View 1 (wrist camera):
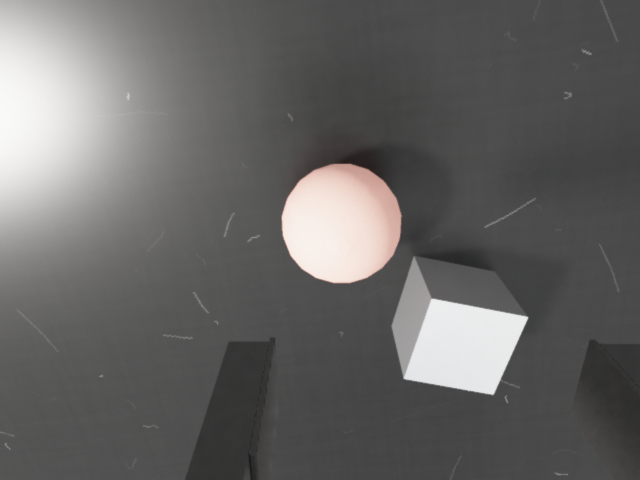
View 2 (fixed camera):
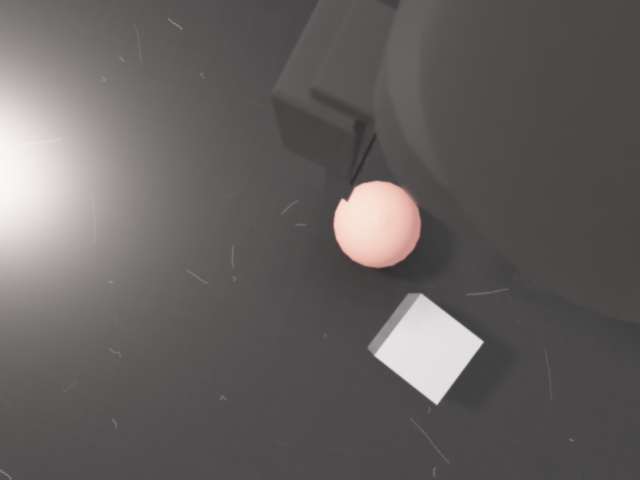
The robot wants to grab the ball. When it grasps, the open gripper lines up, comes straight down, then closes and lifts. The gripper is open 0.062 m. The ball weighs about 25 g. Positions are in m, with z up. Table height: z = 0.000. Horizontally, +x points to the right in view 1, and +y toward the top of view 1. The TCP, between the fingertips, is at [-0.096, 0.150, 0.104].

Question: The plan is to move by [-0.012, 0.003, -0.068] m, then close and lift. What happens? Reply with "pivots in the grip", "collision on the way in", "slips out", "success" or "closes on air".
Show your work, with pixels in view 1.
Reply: Open fingertips: [260, 234] and [445, 234]
Their height above the table: 0.036 m
Way in: clear.
The fingers overlap it by 0.007 m from their tips.
They meet a corner or a slope.
That's too steep for friction to hold.
Answer: slips out
